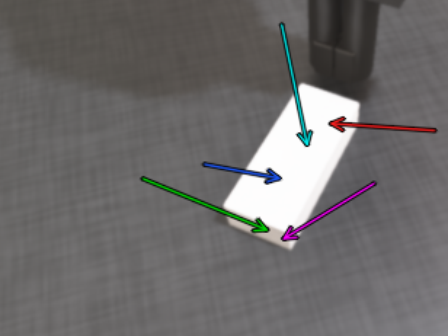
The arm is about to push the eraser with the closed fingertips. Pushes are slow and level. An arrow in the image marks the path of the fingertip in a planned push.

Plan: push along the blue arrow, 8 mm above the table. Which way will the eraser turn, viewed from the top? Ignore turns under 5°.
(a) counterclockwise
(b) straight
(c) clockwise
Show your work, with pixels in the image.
The push goes from (204, 164) to (279, 178).
In the image, it goes mostly right.
The center of mass is at (296, 161).
The push's line passes below the center of mass.
Pushing right, below the center of mass, turns it counterclockwise.
Answer: a
